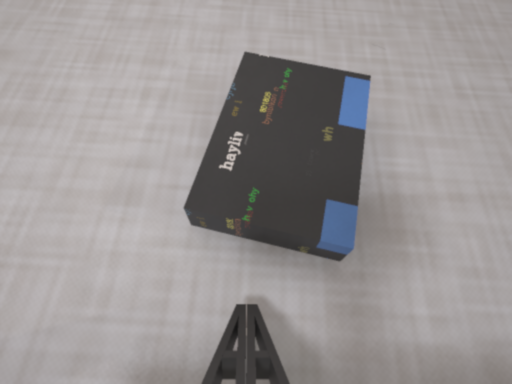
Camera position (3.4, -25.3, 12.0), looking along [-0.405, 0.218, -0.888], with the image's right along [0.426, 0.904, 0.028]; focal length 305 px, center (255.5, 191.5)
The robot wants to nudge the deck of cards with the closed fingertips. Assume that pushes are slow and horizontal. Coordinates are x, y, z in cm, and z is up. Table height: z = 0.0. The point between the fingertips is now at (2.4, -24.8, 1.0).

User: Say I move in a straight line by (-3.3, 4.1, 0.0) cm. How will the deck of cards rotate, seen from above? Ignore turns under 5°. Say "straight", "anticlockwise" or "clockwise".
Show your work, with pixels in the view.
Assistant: The push goes from (246, 312) to (304, 190).
In the view, it goes mostly up.
The center of mass is at (287, 145).
The push's line passes right of the center of mass.
Pushing up, right of the center of mass, turns it counterclockwise.
Answer: anticlockwise
